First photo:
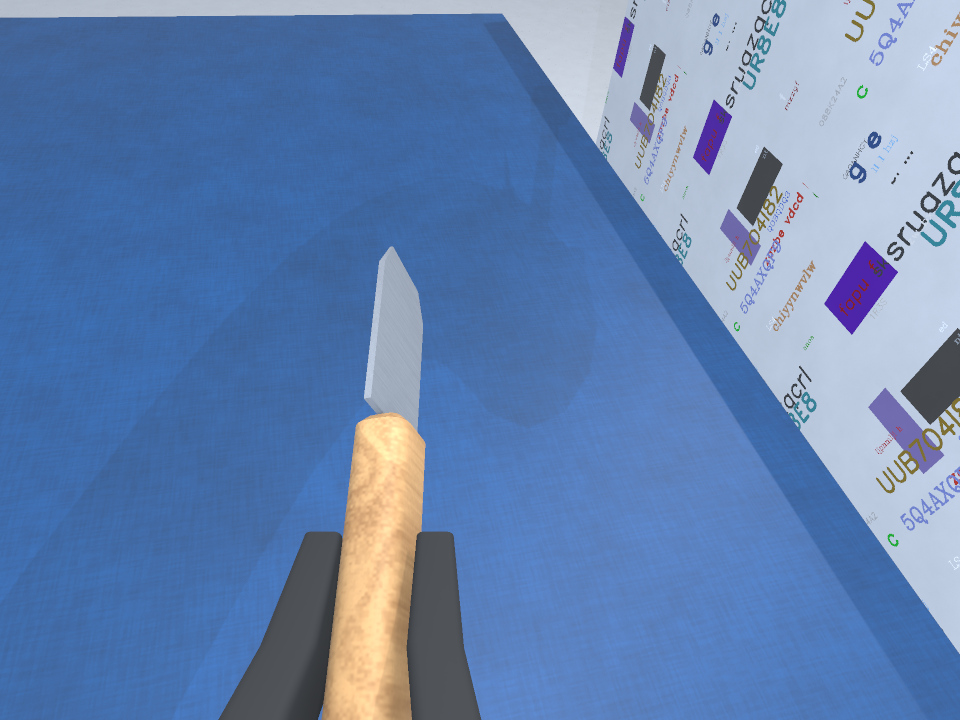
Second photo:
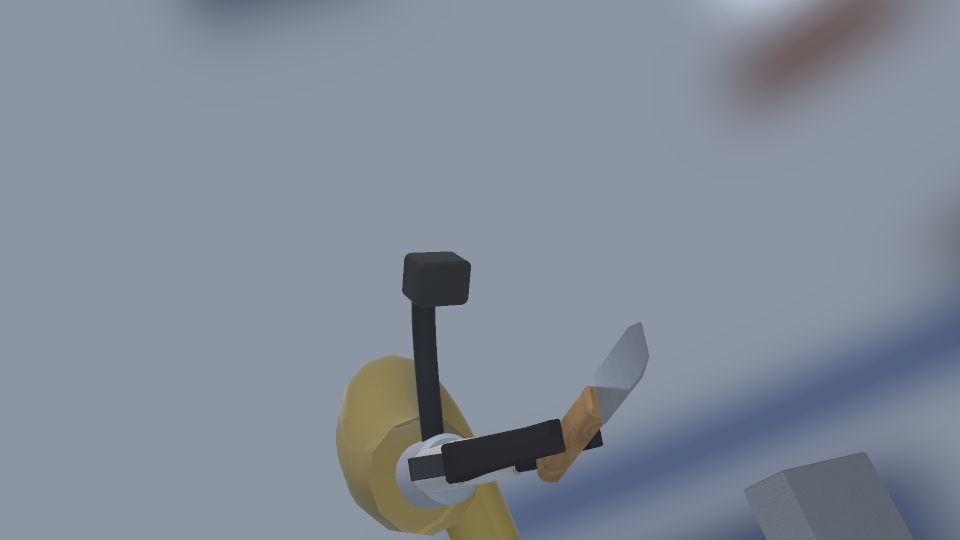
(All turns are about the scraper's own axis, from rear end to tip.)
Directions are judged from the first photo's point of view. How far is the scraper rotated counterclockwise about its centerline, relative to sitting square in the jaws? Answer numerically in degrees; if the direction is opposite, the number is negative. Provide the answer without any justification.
16

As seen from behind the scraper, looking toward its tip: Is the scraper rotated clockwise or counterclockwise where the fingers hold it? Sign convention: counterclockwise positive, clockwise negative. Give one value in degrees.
16
